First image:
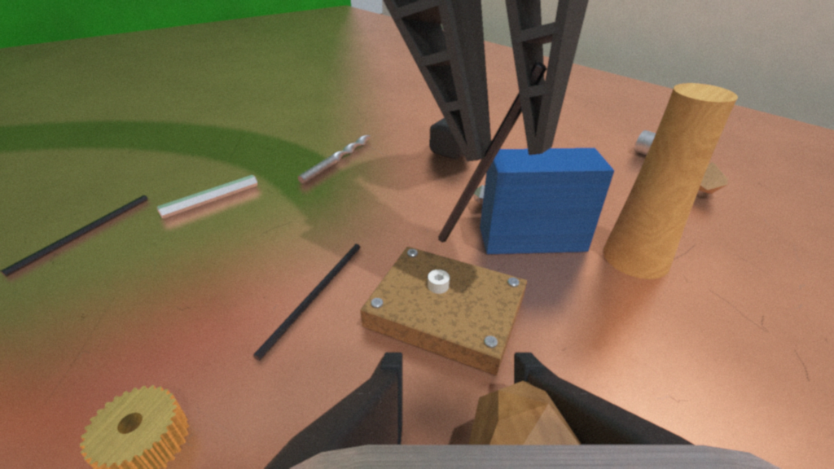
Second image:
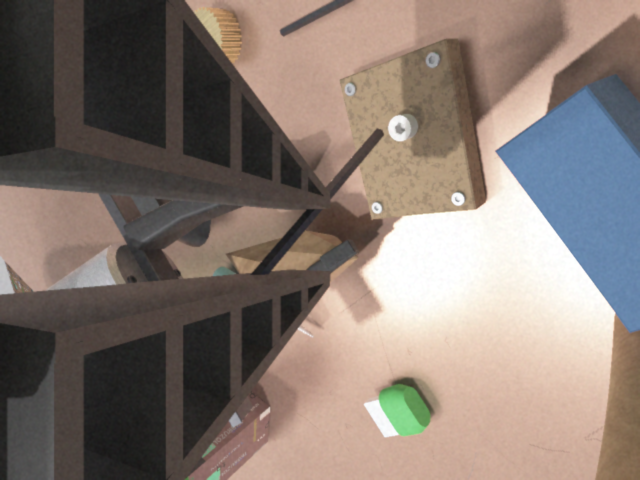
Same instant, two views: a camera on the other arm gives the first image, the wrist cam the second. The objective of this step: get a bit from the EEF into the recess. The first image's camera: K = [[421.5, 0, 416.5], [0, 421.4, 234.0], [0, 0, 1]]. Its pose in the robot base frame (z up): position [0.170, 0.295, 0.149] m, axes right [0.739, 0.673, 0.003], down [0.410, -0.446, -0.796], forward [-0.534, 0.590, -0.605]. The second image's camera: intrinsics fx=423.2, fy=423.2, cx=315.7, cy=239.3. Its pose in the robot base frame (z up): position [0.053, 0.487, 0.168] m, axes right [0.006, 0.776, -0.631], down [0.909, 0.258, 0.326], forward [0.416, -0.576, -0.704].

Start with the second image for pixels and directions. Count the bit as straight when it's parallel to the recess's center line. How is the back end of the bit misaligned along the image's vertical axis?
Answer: Tilted down
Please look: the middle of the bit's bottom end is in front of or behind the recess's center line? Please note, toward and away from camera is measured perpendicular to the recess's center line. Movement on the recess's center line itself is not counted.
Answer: In front
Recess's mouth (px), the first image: [438, 276]
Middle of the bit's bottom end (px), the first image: [441, 239]
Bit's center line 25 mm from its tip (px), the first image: [464, 198]
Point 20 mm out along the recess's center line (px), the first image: [440, 242]
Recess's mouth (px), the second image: [399, 128]
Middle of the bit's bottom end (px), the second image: [379, 132]
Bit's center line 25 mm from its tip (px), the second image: [346, 172]
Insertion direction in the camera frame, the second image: [0.63, -0.33, 0.70]
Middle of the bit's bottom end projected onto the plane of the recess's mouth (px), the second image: [405, 125]
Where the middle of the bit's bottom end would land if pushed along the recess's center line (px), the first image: [440, 272]
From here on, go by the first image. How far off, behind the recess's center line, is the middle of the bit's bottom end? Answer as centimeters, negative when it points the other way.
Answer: +0.30
